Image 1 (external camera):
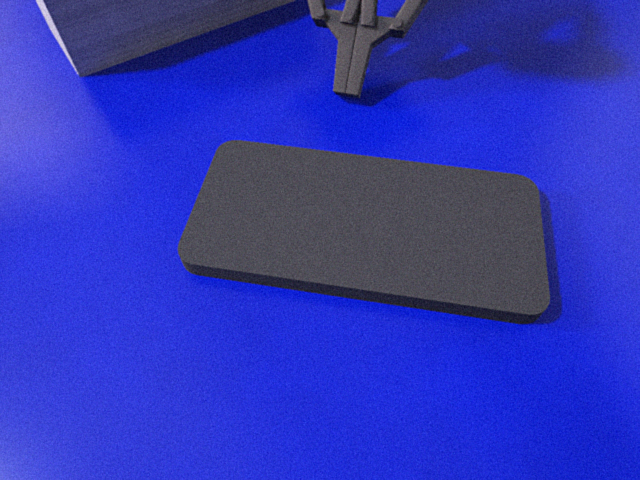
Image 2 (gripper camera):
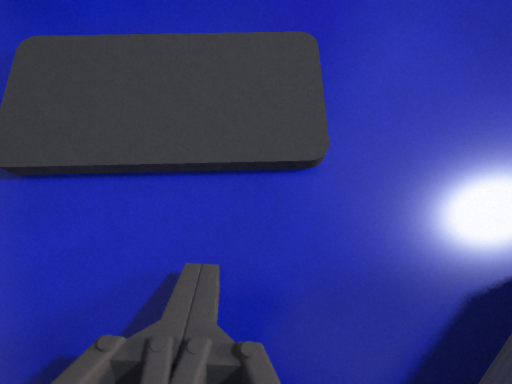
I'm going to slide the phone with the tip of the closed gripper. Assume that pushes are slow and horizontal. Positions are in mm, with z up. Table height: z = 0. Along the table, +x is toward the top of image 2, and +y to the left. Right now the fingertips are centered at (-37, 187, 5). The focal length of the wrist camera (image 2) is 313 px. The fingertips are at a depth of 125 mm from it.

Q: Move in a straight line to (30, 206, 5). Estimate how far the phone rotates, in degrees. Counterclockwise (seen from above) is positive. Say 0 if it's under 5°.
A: 0
